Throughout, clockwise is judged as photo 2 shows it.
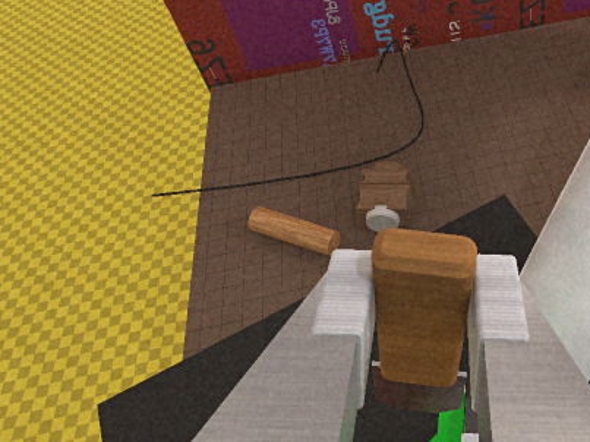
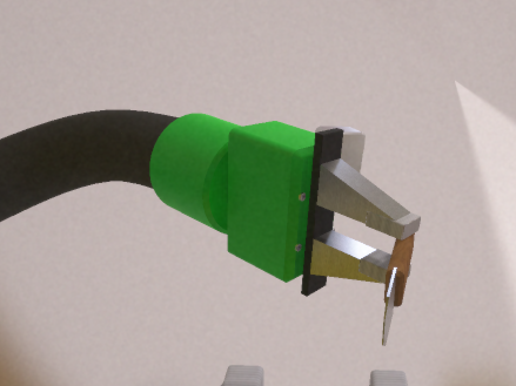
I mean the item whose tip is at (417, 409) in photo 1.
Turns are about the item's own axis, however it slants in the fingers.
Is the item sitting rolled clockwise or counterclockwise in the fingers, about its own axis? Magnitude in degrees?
5 degrees counterclockwise
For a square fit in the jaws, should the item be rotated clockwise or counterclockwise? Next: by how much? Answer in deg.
5 degrees clockwise
